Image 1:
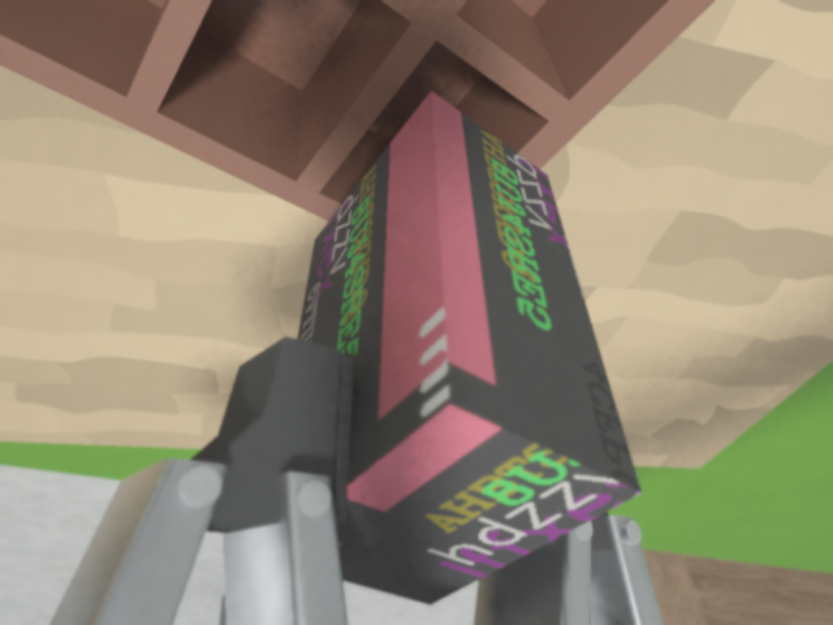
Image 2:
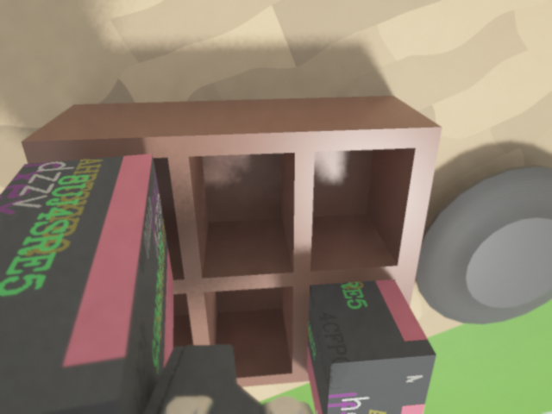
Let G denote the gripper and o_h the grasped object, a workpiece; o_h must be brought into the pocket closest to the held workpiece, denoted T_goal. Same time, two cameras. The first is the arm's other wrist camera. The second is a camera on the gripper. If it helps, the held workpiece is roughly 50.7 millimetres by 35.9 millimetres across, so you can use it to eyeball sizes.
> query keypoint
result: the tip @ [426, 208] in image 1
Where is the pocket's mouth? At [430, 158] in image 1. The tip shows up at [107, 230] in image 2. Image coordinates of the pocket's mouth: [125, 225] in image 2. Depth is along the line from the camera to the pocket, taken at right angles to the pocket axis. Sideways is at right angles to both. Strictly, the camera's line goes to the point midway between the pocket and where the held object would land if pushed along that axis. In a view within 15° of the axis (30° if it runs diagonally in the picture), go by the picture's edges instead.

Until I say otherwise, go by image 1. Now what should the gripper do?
Tilt the workpiece's rear end 3.4° right and 6.0° away from the camera, pivoting on its tip. Move the workpiece 2.9 mm right and 5.5 mm toward the camera. Then slide it straight in.
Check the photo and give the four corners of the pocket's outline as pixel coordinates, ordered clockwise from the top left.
[436, 40], [549, 121], [425, 246], [318, 192]
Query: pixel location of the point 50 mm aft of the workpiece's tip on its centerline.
[431, 355]
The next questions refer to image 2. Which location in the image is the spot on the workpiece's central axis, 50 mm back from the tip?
[76, 347]
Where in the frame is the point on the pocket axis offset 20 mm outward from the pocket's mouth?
[111, 257]
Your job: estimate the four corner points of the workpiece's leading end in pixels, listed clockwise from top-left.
[24, 164], [152, 153], [173, 282], [68, 297]
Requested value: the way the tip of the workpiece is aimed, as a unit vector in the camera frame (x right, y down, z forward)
[-0.21, -0.48, 0.85]
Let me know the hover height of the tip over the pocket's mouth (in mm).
12.9 mm
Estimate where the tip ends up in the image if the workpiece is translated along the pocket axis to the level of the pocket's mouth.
[117, 211]
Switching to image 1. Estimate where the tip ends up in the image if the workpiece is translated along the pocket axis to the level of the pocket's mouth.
[422, 176]
